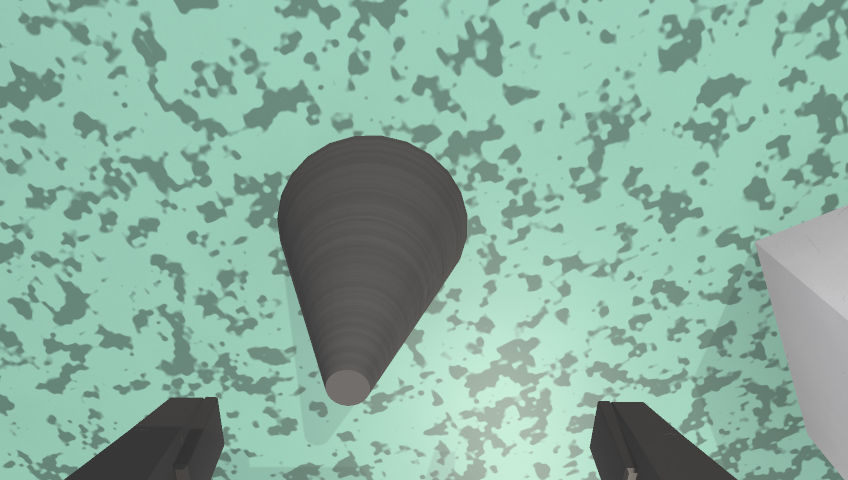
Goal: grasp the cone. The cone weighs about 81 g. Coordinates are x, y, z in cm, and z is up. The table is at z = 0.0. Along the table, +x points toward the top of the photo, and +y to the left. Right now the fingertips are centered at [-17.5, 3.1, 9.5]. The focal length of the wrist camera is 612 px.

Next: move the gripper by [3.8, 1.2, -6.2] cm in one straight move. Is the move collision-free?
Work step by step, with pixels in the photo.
Path of the gripper's tip: [408, 421] to [361, 123]
Height above the table: 9.5 cm to 3.3 cm
Nothing is in the way.
Answer: Yes.

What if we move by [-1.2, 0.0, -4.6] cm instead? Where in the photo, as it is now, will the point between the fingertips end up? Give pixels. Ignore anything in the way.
[411, 332]

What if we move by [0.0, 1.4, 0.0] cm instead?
[329, 422]

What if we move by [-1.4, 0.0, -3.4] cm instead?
[410, 371]

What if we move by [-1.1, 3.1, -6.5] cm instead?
[302, 293]

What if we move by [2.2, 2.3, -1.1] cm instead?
[277, 284]

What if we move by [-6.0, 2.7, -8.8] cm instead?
[334, 382]

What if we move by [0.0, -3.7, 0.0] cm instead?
[618, 420]
